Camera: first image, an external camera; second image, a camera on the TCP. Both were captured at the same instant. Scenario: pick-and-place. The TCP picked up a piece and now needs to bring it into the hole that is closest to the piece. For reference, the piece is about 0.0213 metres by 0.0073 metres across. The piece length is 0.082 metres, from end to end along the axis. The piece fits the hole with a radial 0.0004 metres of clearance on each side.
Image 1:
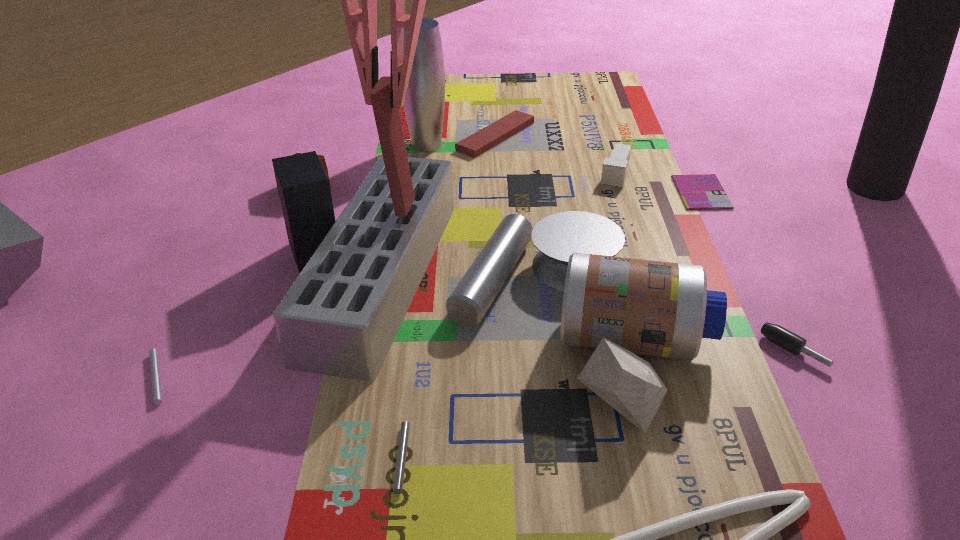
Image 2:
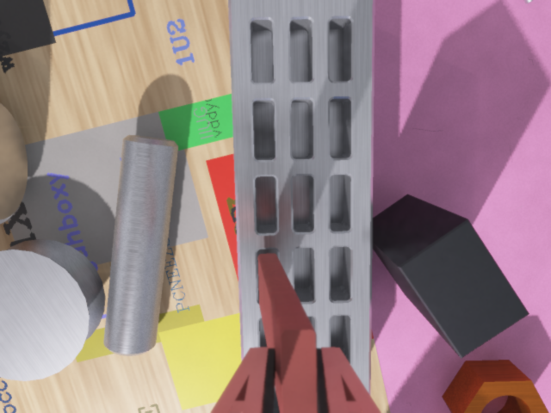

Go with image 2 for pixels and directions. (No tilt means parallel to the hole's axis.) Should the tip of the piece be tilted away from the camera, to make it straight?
No
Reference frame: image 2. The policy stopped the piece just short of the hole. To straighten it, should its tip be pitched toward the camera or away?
Its tip should be pitched toward the camera.
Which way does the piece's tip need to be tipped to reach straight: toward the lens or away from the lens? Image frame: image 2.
Toward the lens, by 4.0°.
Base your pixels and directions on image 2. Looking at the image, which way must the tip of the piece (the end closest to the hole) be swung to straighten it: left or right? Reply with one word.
right
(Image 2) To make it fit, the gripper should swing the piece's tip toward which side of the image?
Right
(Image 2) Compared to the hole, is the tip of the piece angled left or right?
Left.
